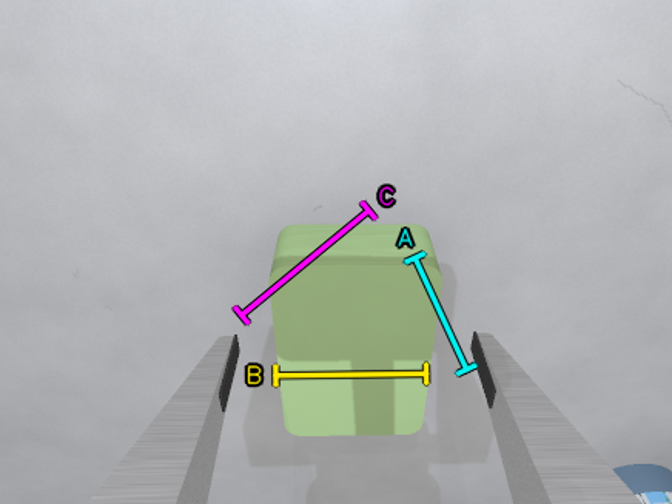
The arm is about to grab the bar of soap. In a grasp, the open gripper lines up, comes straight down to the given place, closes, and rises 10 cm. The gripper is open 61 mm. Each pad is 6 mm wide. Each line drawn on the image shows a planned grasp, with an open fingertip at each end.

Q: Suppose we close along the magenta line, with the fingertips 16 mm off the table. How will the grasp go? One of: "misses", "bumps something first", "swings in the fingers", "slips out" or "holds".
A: slips out
